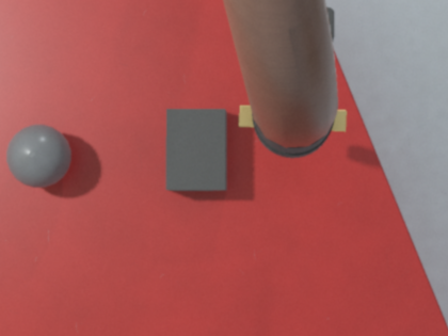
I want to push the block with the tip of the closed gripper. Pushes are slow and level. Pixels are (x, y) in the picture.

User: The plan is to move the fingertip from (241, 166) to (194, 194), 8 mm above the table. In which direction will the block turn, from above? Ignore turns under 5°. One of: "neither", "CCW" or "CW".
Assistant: CW
